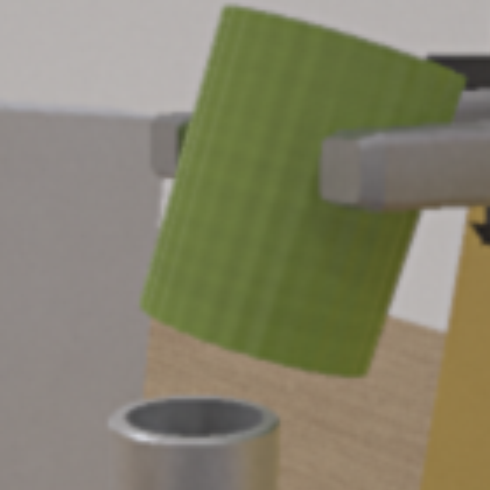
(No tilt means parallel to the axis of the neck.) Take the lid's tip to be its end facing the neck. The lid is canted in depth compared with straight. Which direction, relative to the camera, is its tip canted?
Toward the camera
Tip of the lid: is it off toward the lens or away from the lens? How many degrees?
Toward the lens, 3°
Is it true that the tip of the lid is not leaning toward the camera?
No
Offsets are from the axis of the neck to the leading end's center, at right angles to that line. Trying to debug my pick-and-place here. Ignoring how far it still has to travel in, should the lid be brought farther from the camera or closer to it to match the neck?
Closer
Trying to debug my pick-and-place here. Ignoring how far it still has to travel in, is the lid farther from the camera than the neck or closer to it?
Farther
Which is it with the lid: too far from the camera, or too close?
Too far from the camera, 3.3 mm.
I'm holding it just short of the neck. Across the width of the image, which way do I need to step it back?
To the left.
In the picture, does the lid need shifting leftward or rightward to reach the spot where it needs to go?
It needs shifting leftward.
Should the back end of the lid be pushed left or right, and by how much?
Left, 16°
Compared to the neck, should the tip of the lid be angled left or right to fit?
Right.
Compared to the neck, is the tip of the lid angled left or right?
Left.
